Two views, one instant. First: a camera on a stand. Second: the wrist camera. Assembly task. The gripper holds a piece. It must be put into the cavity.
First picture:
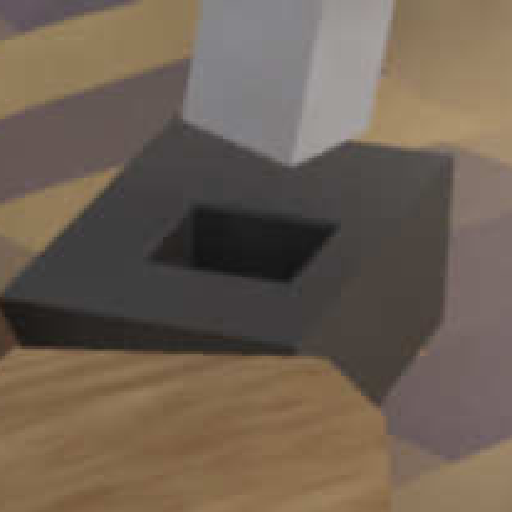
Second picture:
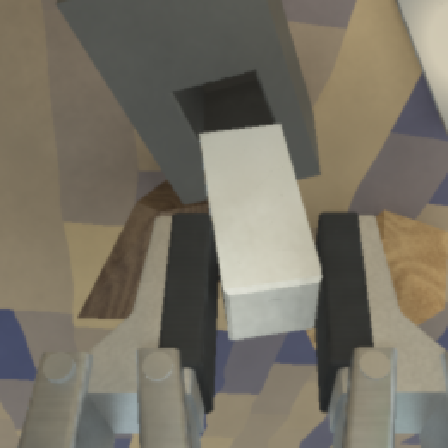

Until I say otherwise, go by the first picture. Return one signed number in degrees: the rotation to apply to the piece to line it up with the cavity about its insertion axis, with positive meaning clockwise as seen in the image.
-16
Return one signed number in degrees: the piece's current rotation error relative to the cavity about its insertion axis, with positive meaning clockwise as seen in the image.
16
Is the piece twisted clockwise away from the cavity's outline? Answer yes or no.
Yes
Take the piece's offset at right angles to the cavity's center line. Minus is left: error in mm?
3.8 mm
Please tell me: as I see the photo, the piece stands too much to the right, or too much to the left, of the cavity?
Too much to the right
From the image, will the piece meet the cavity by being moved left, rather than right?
Yes
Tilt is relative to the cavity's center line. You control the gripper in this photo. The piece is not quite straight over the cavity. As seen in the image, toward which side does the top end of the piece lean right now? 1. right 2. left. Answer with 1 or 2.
1
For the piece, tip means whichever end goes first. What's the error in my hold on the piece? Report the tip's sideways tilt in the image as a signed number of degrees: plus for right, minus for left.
-8°
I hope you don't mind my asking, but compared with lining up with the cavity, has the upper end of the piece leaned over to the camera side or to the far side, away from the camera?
Camera side
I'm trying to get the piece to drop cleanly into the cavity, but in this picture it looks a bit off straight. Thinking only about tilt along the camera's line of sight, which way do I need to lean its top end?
Away from the camera
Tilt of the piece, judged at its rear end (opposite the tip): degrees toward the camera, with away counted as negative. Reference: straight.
2°
